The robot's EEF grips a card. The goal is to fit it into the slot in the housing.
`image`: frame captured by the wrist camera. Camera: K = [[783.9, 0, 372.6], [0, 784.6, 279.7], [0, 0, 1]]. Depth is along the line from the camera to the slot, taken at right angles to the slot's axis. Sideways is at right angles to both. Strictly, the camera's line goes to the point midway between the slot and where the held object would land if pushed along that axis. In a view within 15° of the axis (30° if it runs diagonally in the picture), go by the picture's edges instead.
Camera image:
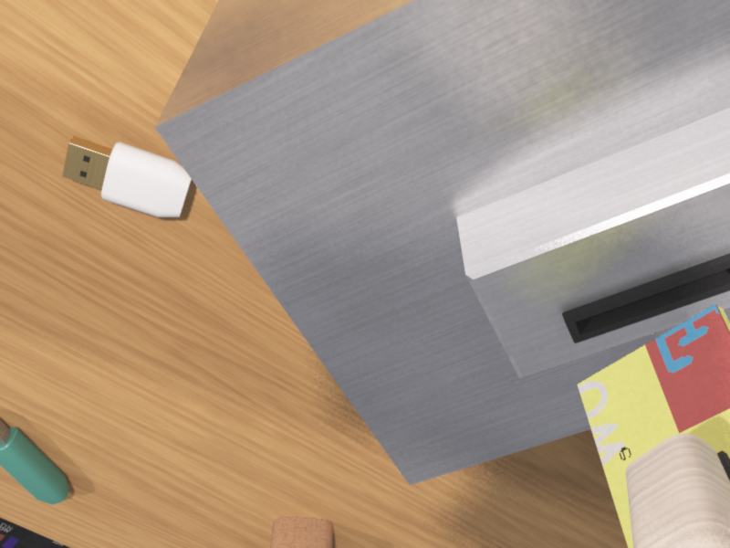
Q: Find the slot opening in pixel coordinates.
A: [654, 302]
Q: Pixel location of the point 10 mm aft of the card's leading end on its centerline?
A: [669, 408]
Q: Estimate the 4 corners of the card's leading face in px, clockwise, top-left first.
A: [577, 383], [714, 303], [722, 307], [585, 386]
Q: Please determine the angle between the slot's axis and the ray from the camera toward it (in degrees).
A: 42 degrees
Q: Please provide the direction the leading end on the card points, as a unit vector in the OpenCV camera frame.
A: [-0.11, -0.78, 0.61]
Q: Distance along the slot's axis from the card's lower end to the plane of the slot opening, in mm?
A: 11 mm
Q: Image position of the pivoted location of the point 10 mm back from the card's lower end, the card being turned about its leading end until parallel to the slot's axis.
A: [666, 397]
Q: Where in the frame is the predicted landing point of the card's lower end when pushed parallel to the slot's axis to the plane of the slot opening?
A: [625, 300]
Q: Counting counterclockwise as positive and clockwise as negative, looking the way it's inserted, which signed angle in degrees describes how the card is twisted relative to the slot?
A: 25°
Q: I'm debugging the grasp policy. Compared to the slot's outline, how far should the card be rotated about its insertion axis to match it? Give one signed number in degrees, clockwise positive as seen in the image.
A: 25°
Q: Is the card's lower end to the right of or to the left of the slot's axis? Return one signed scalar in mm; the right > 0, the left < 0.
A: -4
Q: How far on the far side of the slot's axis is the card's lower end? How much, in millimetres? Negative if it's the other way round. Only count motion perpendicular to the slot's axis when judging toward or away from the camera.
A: -3
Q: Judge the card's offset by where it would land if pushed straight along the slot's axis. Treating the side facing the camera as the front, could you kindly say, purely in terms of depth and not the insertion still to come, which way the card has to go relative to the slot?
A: Toward the back
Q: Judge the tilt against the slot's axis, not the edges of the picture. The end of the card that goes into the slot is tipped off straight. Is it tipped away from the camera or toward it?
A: toward
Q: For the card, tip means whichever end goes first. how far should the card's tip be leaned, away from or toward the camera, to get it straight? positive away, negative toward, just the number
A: +16°
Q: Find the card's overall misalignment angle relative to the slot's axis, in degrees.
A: 17 degrees
